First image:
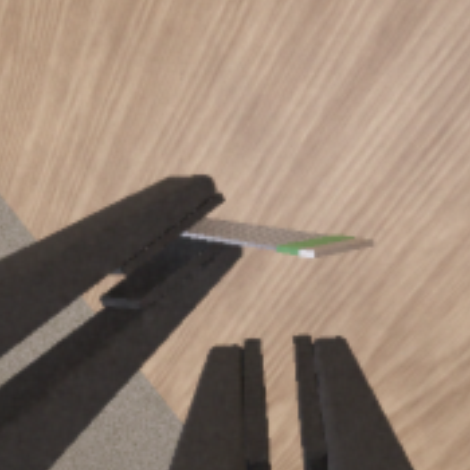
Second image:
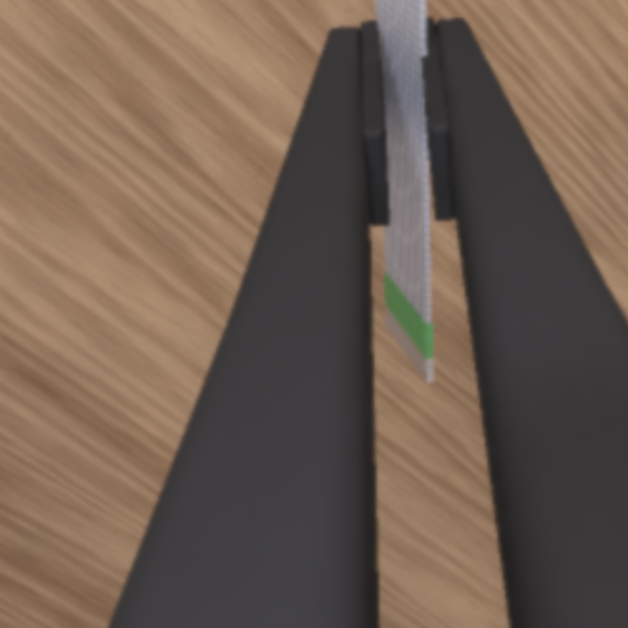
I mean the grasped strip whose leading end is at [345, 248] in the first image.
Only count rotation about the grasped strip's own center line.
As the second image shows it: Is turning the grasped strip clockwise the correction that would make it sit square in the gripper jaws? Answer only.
Yes

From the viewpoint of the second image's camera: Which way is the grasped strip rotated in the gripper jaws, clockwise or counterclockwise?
Counterclockwise

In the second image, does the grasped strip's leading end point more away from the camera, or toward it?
Away

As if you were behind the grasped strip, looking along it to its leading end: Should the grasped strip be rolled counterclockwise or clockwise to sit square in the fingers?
Clockwise
